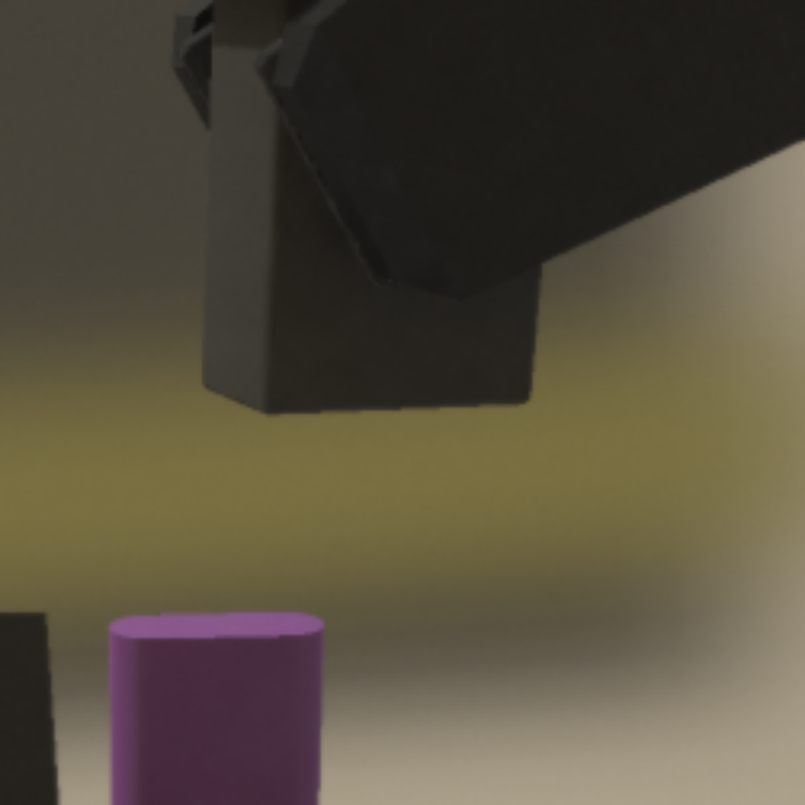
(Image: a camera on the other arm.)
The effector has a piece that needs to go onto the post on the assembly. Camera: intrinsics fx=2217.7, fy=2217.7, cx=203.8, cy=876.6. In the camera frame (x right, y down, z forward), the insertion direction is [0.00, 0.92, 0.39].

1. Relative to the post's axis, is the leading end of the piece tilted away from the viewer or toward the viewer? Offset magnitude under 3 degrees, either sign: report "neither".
neither
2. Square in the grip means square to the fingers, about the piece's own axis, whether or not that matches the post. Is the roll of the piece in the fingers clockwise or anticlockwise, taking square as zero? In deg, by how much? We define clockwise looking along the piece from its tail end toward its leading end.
anticlockwise, 10 degrees
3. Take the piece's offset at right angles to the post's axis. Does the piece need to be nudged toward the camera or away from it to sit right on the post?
Toward it
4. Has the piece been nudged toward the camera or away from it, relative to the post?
Away from it
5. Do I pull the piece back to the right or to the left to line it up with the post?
left
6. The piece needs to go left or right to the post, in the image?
Left
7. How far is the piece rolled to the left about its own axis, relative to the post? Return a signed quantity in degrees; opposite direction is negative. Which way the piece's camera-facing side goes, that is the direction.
-17
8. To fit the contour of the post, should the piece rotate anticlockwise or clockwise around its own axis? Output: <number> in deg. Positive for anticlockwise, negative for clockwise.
-17
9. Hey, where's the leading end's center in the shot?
(365, 396)
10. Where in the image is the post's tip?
(216, 625)
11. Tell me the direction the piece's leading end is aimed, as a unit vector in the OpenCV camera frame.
[-0.03, 0.93, 0.37]
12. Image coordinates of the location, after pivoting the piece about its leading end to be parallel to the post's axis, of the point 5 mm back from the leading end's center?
(368, 297)
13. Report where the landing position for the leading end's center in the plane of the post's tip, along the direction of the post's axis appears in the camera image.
(359, 586)
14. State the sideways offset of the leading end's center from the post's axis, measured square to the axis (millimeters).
10.5 mm
